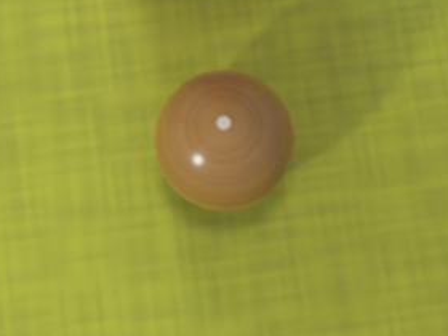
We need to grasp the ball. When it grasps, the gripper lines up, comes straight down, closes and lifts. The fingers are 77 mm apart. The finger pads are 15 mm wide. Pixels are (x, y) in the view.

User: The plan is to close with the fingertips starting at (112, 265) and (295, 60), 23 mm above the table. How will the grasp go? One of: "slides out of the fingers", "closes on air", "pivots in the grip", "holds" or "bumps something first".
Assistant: holds
